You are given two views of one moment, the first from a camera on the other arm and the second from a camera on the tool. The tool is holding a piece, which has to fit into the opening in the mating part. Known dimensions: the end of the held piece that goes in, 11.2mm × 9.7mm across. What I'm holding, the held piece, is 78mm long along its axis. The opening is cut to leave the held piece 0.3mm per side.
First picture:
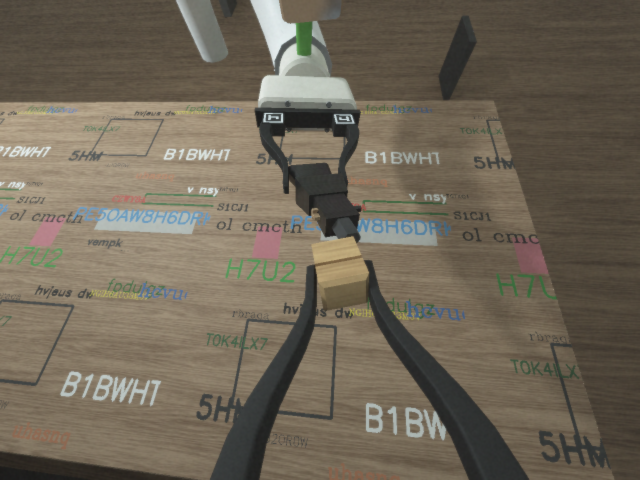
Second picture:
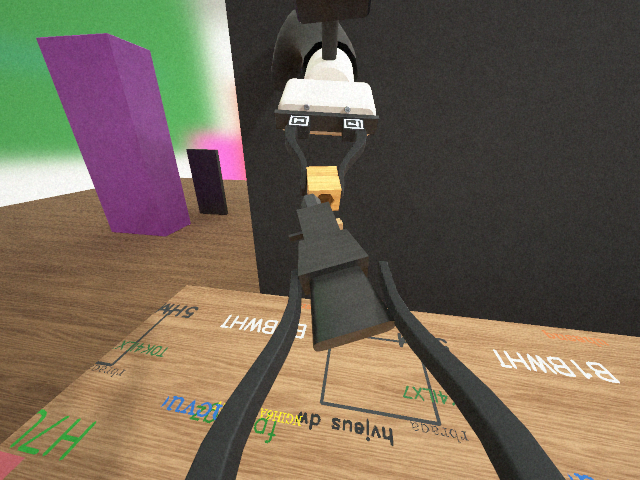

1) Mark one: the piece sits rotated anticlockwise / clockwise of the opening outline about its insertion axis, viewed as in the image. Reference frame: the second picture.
anticlockwise
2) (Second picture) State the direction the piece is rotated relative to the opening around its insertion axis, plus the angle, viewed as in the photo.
counterclockwise, 8.8°
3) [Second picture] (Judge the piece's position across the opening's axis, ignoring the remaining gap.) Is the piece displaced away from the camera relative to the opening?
No
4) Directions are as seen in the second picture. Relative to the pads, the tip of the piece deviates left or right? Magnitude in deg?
left, 11.7 deg
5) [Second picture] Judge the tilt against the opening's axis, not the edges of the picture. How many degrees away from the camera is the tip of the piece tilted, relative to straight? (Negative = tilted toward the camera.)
2.8°
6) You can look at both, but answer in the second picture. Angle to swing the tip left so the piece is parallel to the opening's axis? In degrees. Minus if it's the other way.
-8.7
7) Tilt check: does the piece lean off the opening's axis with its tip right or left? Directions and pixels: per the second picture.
left
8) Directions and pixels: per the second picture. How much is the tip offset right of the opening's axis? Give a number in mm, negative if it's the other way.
-8.5
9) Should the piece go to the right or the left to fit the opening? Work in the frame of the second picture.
It should go to the right.
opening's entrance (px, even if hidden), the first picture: [333, 254]
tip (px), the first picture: [351, 240]
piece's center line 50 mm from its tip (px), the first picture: [319, 190]
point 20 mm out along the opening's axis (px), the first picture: [326, 229]
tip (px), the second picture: [309, 200]
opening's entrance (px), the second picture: [324, 201]
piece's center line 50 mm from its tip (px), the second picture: [333, 271]
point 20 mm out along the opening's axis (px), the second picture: [328, 226]
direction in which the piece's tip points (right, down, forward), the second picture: [-0.24, -0.74, 0.63]
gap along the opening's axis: 2.9 mm
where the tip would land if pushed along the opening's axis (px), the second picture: [309, 196]
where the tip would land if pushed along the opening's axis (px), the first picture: [352, 244]
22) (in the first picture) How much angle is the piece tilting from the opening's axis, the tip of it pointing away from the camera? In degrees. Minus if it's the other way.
5.3
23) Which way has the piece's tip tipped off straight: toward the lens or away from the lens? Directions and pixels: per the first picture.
Away from the lens, by 5.3°.
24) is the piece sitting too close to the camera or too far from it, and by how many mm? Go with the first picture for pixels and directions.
too close to the camera, 2.2 mm
